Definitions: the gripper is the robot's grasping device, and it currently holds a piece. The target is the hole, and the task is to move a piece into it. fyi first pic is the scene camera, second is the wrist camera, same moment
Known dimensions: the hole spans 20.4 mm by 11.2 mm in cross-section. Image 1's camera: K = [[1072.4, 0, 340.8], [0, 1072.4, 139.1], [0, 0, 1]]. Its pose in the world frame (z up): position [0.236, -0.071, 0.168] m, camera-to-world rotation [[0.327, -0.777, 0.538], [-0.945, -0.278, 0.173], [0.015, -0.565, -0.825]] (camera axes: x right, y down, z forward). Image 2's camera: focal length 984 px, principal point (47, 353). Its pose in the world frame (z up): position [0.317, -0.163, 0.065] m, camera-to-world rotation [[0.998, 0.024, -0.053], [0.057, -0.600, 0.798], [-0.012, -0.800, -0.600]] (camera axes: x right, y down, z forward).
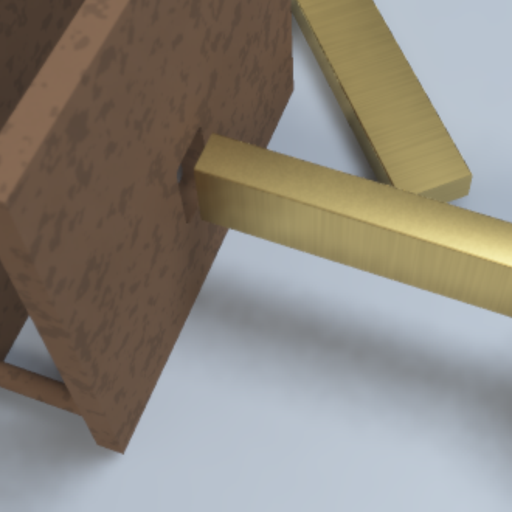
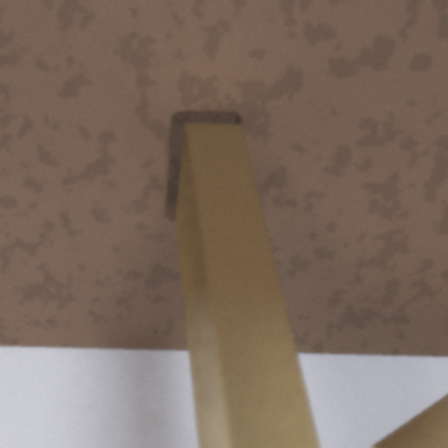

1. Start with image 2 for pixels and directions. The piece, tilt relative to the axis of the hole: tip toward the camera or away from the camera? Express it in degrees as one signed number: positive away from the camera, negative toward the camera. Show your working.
Tip at (207, 175)
50 mm back along its center line: (237, 357)
If it were straight, that would be at (236, 355)
The difference has a component of 2.7 px away from the camera
At about 6.25 px/mm, that's 2.7 / 6.25 = 0.4 mm
Its rear end leans asin(0.4 / 50) = 0° that way
Answer: 0

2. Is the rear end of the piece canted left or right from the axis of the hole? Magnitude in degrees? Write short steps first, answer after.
Tip at (207, 175)
50 mm back along its center line: (237, 357)
If it were straight, that would be at (236, 355)
The difference has a component of 0.8 px right
At about 8.0 px/mm, that's 0.8 / 8.0 = 0.1 mm
Its rear end leans asin(0.1 / 50) = 0° that way
Answer: 0°

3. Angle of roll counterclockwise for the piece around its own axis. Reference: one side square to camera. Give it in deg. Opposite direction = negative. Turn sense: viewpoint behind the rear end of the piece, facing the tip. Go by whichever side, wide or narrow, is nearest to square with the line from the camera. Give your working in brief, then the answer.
Across its tip, its midline runs from (179, 174) to (235, 176)
Square to the camera, that would run from (180, 180) to (235, 170)
So it's rolled about 14° clockwise
Answer: -14
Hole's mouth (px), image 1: (194, 177)
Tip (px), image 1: (206, 177)
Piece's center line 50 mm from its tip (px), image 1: (451, 252)
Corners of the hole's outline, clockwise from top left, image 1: (200, 125), (209, 182), (187, 226), (176, 171)
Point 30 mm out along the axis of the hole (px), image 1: (338, 221)
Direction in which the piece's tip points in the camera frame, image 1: [-0.95, -0.28, 0.16]
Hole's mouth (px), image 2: (201, 169)
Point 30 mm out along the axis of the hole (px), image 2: (216, 263)
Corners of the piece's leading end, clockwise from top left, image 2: (184, 122), (242, 124), (229, 224), (175, 223)
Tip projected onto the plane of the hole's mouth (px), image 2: (206, 169)
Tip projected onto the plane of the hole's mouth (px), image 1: (195, 173)
